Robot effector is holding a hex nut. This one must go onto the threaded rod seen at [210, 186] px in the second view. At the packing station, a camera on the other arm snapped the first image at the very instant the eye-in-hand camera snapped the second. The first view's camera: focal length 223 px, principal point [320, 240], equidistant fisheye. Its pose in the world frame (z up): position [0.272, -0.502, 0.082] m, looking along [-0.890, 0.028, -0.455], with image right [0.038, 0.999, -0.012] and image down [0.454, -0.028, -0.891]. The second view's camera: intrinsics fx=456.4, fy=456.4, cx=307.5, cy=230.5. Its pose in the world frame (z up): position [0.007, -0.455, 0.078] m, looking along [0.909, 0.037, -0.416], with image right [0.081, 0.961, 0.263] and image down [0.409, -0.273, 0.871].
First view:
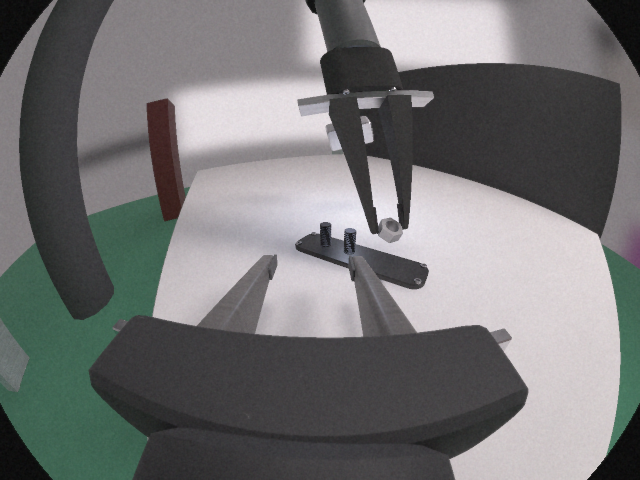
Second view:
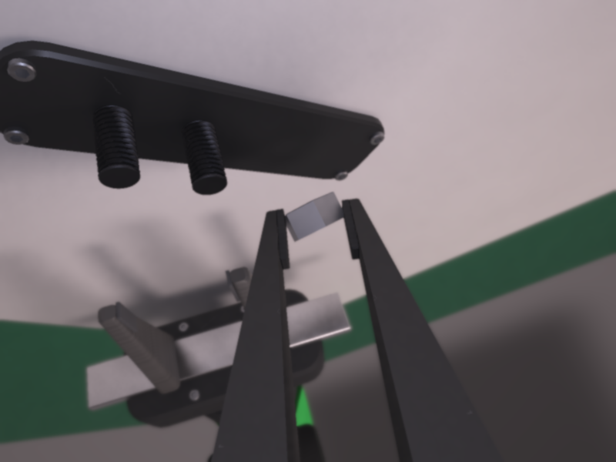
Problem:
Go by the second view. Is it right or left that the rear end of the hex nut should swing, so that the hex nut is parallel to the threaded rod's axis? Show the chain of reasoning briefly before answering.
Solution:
Leading end at [307, 204]
10 mm back along its center line: [321, 234]
If it were straight, that would be at [316, 233]
The difference has a component of 6.6 px right
At about 3.3 px/mm, that's 6.6 / 3.3 = 2.0 mm
Its rear end leans asin(2.0 / 10) = 12° that way, so its leading end points left
So: Left
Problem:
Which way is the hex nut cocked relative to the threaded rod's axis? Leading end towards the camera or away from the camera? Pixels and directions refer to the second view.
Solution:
Towards
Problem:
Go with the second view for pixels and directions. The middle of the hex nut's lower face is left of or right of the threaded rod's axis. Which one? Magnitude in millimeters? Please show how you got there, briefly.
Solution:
Leading end at [307, 204], threaded rod at [210, 186]
Gap along the axis ≈ 4.4 mm
Pushed straight on, it lands at [303, 192]
Its miss has a component of 88.3 px right
Scale that way ≈ 3.44 px/mm
Offset = 88.3 / 3.44 = 25.7 mm
So: Right, 25.7 mm
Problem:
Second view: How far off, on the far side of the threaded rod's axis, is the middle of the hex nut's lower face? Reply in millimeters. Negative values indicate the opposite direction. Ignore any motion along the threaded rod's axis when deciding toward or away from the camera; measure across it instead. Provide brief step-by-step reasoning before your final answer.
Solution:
The second view: leading end at [307, 204], threaded rod at [210, 186]
The first view: leading end at [387, 234], threaded rod at [350, 230]
Let g be the gap along the axis, d the offset away from the second view's camera, and s the offset to the right in the second view
s ≈ 25.7 mm
In the second view it looks 10.8 mm out along the axis: 0.84 g + 0.54 d - 0.06 s = 10.8
In the first view it looks -1.2 mm out along the axis: 0.91 g - 0.41 d + 0.06 s = -1.2
Solving: g = 4.3 mm, d = 16.2 mm
So: 16.2
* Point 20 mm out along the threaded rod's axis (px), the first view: [351, 206]
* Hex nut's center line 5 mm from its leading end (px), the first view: [390, 229]
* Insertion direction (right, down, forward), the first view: [0.01, 0.89, 0.45]
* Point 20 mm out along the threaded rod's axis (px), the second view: [223, 251]
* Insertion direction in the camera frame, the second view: [-0.26, -0.87, 0.42]
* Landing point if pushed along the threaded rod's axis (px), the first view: [386, 239]
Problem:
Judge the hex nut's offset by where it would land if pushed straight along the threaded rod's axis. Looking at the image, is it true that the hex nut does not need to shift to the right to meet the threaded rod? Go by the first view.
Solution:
Yes
